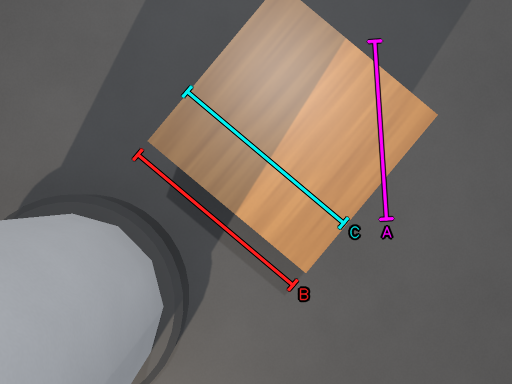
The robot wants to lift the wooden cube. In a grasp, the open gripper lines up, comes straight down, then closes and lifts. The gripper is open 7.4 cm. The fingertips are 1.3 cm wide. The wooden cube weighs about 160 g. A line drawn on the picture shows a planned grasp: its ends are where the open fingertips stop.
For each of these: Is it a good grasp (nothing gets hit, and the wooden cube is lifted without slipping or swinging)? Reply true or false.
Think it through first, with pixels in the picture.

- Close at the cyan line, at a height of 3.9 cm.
Open fingertips: (187, 91) and (343, 223)
Way in: clear.
The fingers overlap it by 2.5 cm from their tips.
Width at the pads: 6.3 cm
Once gripped, the pads press on it head-on.
Weight: about 160 g
Center of mass: (286, 139), 1.0 cm horizontally from the middle of where it's gripped
The pads can hold that.
Answer: true
